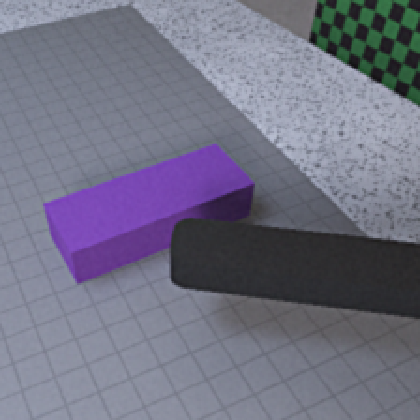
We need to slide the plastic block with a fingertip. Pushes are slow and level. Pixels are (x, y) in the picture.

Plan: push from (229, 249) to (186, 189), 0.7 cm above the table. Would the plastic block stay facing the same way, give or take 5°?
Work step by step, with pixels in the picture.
In the picture, it goes mostly up.
The center of mass is at (150, 209). Projected to the push's height, it's at (150, 215).
The push's line passes right of the center of mass.
Pushing up, right of the center of mass, turns it counterclockwise.
Answer: No
